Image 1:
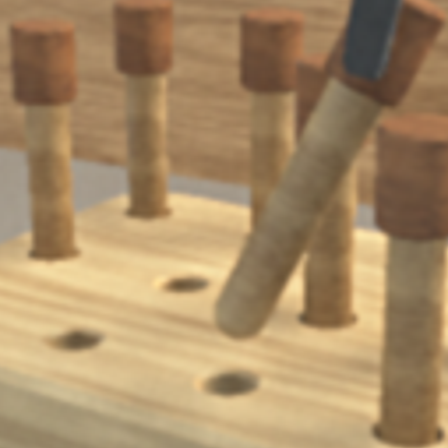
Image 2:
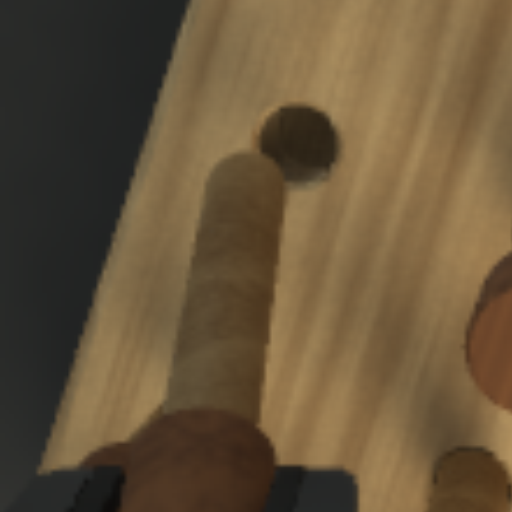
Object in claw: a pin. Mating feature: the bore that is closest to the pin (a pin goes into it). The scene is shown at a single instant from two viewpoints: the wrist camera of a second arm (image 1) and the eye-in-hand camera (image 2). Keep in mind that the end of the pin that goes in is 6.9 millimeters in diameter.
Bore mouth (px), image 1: [227, 381]
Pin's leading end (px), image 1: [228, 335]
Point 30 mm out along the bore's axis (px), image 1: [226, 153]
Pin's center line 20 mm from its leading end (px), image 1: [303, 195]
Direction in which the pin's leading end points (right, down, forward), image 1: [-0.43, 0.83, 0.35]
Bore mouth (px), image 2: [296, 144]
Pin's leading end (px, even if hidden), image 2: [249, 168]
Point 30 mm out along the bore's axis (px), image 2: [214, 209]
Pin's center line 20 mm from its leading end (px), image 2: [225, 319]
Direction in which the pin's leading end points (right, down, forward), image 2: [-0.07, -0.50, 0.87]
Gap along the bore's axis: 7.6 mm
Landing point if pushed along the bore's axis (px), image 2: [268, 153]
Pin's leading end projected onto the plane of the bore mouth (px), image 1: [228, 391]

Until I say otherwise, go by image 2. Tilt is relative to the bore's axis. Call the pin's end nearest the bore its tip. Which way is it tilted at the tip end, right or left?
left

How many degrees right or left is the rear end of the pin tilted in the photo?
6.5° right.

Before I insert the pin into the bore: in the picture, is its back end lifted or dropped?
Dropped
